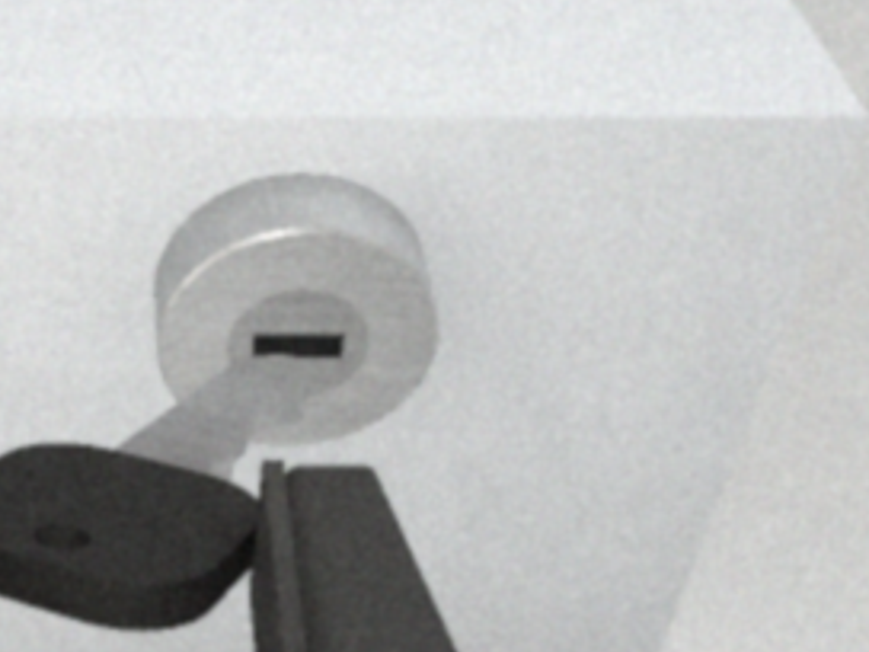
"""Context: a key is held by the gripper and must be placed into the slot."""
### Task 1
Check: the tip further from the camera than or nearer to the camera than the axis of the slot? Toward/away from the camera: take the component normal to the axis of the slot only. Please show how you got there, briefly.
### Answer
Tip at (296, 370), slot at (297, 346)
Gap along the axis ≈ 12.9 mm
Pushed straight in, it lands at (284, 287)
Its miss has a component of 59.8 px nearer to the camera
Scale that way ≈ 7.53 px/mm
Offset = 59.8 / 7.53 = 7.9 mm
Answer: Nearer
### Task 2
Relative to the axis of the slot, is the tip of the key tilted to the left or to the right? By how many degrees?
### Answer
Right, 21 degrees
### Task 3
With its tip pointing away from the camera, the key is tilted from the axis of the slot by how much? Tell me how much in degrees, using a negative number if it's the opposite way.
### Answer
28
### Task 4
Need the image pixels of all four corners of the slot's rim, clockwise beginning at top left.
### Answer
(253, 334), (344, 334), (341, 357), (251, 357)
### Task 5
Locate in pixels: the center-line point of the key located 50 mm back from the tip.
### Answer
(59, 560)
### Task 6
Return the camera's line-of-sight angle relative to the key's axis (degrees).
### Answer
24 degrees
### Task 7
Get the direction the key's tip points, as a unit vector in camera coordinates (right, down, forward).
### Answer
[0.43, -0.30, 0.85]
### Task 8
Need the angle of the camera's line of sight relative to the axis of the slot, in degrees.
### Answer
40 degrees
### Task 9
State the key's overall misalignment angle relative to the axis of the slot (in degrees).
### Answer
35 degrees
